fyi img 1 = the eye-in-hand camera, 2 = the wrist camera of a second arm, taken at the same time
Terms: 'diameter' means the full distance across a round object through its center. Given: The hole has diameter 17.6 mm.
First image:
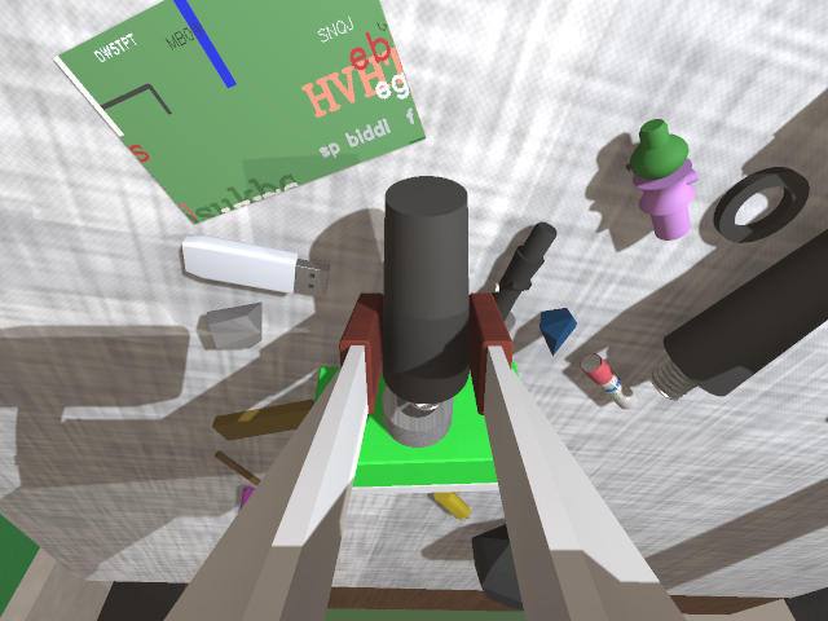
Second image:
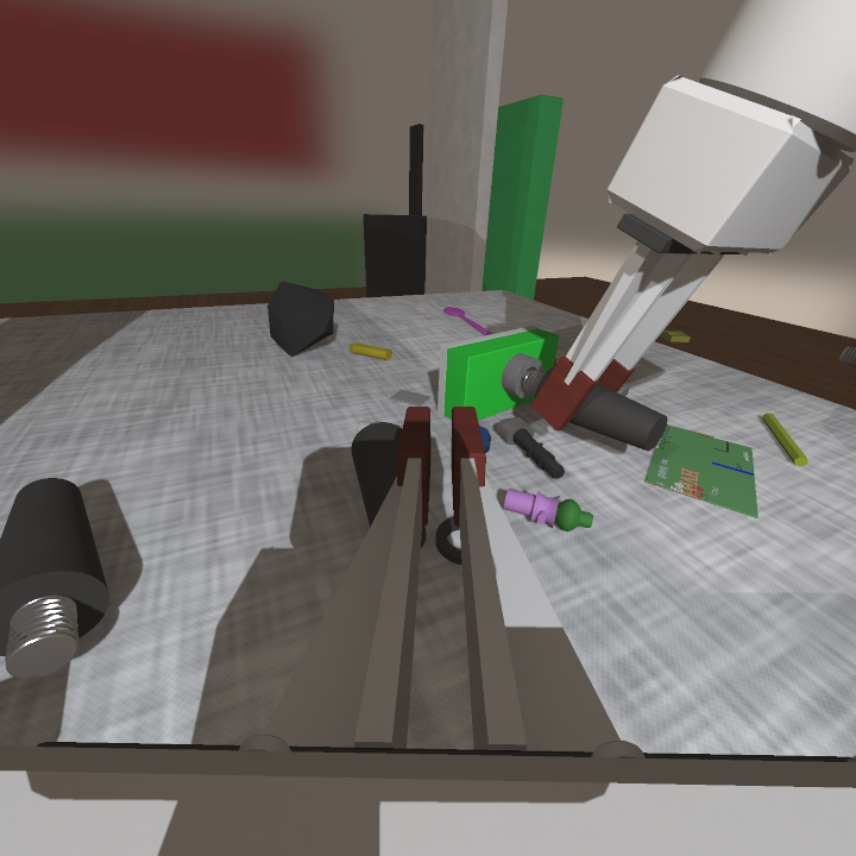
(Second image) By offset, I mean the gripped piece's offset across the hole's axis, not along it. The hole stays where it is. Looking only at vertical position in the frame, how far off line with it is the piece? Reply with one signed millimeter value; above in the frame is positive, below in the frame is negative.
-1.2 mm

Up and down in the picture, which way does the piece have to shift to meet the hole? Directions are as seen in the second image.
Up

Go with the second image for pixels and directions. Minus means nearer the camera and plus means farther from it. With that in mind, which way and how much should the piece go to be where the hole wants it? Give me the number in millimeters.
+3.1 mm

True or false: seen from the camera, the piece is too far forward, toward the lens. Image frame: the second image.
True
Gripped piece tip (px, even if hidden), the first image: (425, 394)
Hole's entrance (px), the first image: (417, 399)
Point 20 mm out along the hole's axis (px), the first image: (417, 368)
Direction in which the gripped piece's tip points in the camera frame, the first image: [0.01, 0.72, 0.69]
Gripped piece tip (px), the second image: (530, 380)
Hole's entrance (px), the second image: (529, 378)
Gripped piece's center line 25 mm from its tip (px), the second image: (559, 393)
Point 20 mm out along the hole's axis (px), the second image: (552, 388)
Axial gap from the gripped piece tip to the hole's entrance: 3.2 mm
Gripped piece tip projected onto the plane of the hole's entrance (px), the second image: (526, 379)
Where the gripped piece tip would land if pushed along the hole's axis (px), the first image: (425, 399)

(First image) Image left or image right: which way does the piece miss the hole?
Image right
